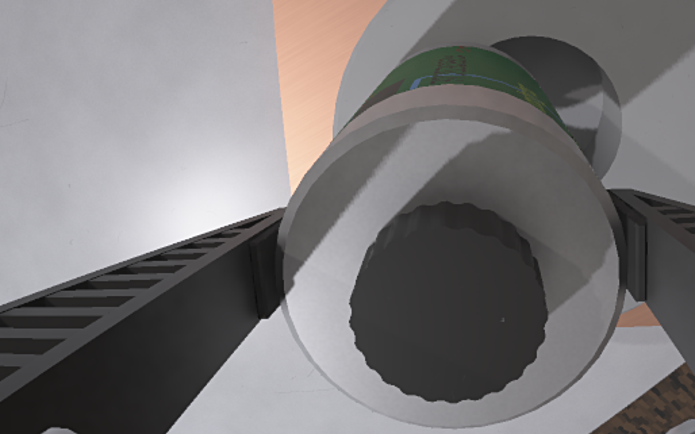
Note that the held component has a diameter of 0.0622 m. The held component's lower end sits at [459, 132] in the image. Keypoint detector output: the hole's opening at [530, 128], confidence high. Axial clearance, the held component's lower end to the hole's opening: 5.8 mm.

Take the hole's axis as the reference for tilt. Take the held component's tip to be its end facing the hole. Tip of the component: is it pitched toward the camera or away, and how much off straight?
Away, 4°

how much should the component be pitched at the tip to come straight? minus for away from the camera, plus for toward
+4°

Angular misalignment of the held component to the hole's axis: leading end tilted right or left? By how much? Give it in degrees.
left, 1°

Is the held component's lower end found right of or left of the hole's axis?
left

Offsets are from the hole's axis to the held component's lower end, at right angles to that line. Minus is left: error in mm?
-24.2 mm
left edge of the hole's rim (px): [438, 139]
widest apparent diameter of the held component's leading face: 172 px
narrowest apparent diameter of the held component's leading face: 166 px
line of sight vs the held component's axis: 12°
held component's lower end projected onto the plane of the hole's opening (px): [460, 128]
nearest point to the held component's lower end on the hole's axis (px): [532, 132]
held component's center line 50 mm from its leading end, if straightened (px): [457, 185]
